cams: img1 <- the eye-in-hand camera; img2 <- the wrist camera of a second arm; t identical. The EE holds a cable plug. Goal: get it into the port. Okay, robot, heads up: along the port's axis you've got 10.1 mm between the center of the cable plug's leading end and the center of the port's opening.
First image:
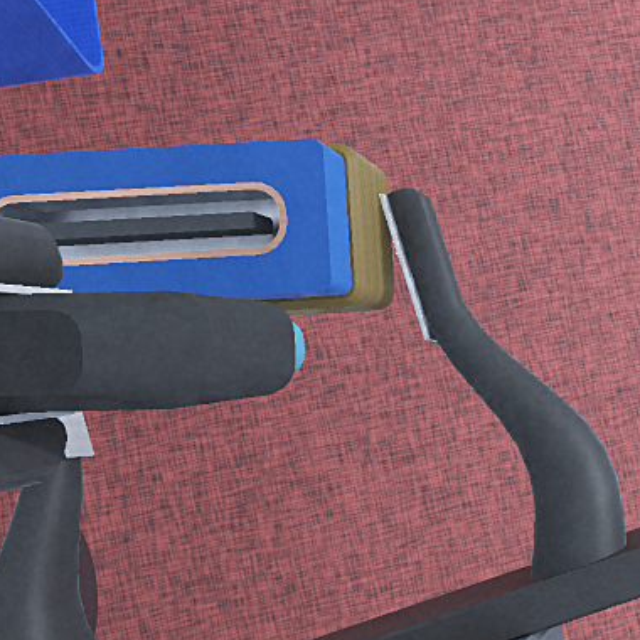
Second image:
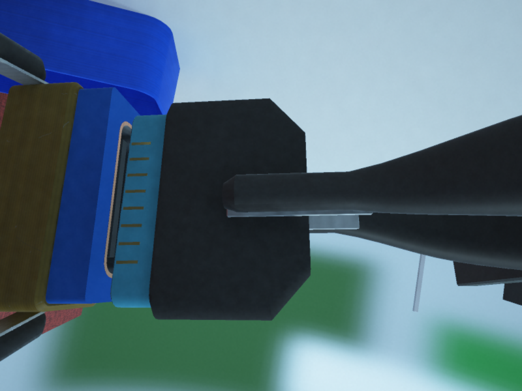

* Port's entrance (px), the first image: (135, 225)
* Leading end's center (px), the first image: (147, 351)
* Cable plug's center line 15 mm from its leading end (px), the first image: (56, 352)
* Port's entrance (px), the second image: (122, 196)
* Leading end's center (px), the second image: (130, 205)
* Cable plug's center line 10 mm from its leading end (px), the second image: (186, 204)
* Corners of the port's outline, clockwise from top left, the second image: (122, 120), (136, 134), (121, 274), (104, 272)
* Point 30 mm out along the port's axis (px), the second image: (253, 193)
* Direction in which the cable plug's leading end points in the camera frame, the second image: [-1.00, 0.02, 0.09]
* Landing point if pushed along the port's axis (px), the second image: (76, 206)
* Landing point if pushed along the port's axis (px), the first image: (194, 350)
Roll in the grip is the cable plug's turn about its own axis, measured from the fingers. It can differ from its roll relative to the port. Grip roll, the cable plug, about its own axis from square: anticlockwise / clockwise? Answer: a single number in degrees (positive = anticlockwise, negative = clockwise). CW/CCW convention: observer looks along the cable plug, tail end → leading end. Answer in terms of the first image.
+1
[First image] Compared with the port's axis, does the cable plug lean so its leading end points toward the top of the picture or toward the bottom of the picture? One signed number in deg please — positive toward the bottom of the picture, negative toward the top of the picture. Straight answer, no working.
0
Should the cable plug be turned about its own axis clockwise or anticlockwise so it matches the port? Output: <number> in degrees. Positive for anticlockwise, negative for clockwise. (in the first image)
+2
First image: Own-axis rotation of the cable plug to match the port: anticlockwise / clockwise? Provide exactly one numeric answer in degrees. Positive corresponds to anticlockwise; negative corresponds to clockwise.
+2
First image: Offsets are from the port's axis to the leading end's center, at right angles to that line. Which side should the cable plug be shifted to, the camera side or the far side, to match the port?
The far side, 9 mm.
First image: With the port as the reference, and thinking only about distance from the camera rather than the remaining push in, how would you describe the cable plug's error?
Closer to the camera than the target
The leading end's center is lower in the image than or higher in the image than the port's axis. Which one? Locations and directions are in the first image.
Lower
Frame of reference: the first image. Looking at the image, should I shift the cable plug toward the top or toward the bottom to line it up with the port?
Shift it toward the top of the image.
